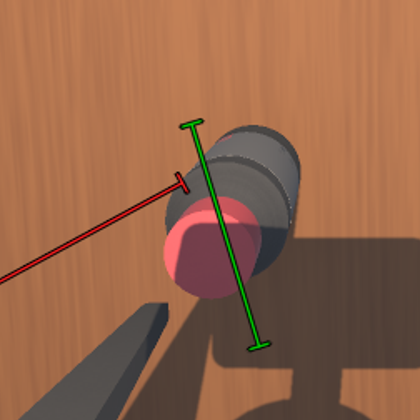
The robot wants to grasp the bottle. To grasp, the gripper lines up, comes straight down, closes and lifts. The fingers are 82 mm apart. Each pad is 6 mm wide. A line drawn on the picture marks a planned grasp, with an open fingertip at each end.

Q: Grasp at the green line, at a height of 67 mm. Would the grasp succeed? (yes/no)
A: yes
